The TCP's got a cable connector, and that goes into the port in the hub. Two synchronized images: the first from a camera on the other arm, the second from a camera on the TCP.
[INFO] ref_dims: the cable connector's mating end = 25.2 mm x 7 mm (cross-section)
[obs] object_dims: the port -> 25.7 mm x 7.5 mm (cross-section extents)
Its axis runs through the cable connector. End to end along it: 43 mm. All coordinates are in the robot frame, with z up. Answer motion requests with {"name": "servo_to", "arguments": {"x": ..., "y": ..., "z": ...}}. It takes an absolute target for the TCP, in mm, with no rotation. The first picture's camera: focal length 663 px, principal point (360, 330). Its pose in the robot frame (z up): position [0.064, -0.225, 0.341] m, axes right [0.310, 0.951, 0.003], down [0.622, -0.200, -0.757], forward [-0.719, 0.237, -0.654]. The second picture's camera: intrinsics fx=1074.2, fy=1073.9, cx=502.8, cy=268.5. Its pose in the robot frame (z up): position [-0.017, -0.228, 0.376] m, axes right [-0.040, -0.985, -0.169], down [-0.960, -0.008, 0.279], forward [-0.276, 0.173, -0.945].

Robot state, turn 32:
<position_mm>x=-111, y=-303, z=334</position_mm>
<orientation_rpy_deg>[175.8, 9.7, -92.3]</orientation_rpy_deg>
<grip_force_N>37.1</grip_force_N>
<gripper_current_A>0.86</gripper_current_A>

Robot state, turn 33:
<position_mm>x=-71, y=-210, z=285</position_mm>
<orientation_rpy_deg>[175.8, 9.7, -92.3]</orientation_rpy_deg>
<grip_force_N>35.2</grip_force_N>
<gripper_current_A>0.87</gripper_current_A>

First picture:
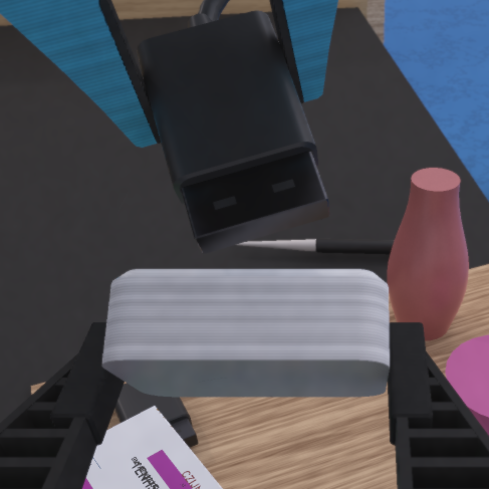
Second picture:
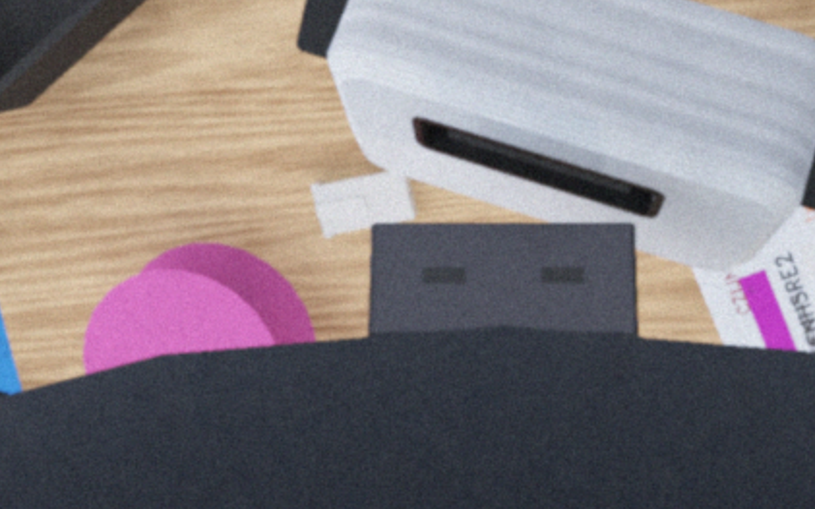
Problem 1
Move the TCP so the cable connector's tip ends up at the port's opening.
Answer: {"name": "servo_to", "arguments": {"x": -67, "y": -212, "z": 274}}

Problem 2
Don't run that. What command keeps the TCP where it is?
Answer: {"name": "servo_to", "arguments": {"x": -71, "y": -210, "z": 285}}
